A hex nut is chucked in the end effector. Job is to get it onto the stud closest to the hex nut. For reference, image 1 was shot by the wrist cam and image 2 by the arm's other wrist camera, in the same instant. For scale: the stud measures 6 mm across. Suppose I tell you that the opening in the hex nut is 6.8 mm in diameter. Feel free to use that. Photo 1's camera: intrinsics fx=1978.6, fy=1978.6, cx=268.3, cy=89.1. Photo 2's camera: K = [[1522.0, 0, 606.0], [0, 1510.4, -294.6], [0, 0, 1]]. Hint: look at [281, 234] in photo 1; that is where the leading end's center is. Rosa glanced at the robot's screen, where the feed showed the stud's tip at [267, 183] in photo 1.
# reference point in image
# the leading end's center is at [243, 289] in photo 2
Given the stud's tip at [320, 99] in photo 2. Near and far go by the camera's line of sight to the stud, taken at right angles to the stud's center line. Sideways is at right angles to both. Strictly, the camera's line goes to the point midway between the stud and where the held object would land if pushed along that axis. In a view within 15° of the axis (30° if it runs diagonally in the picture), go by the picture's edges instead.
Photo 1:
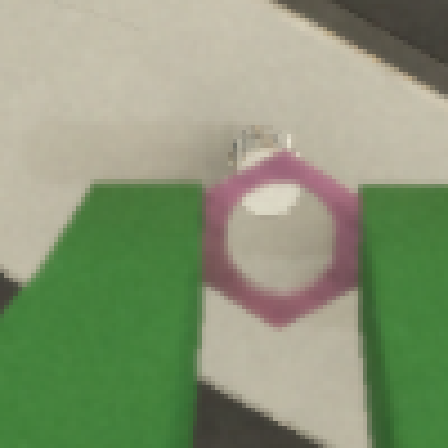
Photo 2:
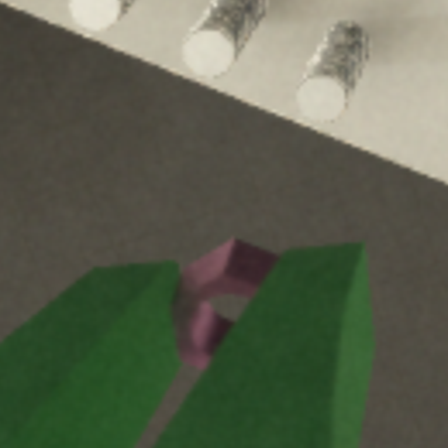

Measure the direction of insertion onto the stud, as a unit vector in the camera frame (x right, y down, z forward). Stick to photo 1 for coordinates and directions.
[-0.02, -0.10, 0.99]
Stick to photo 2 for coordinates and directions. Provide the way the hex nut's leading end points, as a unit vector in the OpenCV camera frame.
[-0.03, -0.28, 0.96]
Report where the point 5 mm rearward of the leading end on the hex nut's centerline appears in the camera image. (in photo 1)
[281, 239]
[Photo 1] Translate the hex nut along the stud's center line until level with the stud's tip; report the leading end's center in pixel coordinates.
[268, 159]
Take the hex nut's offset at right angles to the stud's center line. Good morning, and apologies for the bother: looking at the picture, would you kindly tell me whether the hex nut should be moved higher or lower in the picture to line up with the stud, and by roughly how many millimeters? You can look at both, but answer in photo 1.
Lower, by 1.9 mm
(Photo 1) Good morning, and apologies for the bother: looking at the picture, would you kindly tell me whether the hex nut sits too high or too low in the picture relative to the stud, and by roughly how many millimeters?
Too high, by 1.9 mm
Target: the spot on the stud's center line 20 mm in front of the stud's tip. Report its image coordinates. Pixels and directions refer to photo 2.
[279, 186]
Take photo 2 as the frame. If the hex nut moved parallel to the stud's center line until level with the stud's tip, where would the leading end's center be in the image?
[322, 115]
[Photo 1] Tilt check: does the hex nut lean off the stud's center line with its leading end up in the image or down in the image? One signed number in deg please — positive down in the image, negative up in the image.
7
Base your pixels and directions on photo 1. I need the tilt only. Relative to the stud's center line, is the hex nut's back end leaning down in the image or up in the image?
Up
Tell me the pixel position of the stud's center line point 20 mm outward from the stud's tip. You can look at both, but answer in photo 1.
[274, 224]
